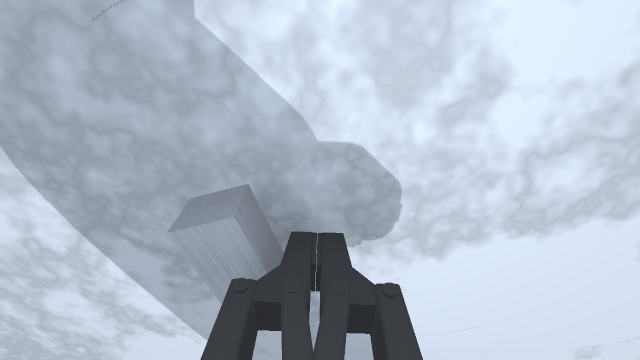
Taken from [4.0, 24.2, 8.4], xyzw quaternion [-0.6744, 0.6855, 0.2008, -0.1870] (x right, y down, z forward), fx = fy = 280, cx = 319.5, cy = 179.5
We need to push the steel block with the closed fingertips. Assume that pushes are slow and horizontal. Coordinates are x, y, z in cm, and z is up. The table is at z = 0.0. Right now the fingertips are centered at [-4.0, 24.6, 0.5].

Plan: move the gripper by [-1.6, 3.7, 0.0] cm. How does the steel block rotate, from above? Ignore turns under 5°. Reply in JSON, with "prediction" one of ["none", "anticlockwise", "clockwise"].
{"prediction": "clockwise"}
